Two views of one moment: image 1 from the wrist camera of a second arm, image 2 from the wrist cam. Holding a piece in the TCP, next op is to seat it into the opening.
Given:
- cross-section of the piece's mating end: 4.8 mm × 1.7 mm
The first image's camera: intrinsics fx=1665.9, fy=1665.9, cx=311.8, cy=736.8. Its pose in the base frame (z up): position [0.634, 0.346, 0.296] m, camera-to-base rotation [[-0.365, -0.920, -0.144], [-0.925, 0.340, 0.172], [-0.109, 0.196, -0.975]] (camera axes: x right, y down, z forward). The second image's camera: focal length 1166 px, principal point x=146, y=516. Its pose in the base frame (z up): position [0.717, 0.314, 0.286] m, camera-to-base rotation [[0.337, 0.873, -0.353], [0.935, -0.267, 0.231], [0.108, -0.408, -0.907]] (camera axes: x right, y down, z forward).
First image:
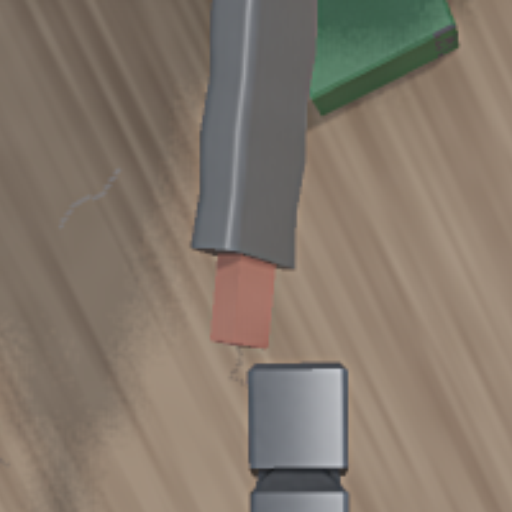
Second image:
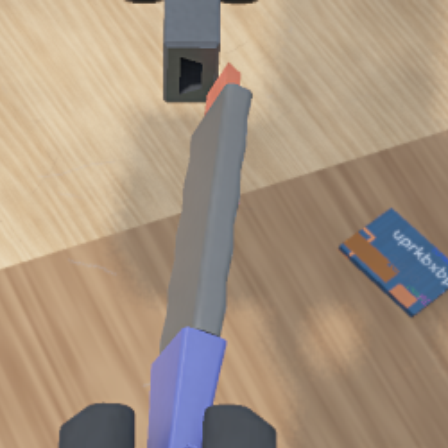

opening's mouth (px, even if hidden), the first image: x=297, y=371
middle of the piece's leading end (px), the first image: x=236, y=345
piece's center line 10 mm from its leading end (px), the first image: x=253, y=159
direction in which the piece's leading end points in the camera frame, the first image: [-0.10, 0.98, 0.19]
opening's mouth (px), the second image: x=190, y=76
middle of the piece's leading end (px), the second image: x=225, y=80
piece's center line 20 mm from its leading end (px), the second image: x=202, y=247
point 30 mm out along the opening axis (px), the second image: x=189, y=350
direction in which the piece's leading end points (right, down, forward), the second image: [0.13, -0.91, 0.40]
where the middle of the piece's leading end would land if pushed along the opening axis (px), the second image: x=225, y=68
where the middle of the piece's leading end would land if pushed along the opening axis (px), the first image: x=237, y=370
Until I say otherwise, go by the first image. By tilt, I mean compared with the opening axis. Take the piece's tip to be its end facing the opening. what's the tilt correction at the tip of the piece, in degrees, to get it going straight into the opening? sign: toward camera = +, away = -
+5.7°
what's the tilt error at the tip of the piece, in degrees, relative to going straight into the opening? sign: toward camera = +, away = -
-5.7°
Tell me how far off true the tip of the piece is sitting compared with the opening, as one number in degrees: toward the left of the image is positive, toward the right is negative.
6.4°
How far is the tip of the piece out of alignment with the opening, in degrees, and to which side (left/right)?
6.4 degrees, left
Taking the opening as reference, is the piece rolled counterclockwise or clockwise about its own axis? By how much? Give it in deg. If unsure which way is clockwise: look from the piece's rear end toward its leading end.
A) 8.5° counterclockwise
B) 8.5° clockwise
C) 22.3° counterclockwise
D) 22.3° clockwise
D
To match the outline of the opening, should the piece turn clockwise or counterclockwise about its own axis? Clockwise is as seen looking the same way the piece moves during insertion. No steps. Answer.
counterclockwise
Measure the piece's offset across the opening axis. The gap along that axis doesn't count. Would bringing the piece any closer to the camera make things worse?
Yes
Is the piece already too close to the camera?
Yes
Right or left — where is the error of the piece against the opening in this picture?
Left
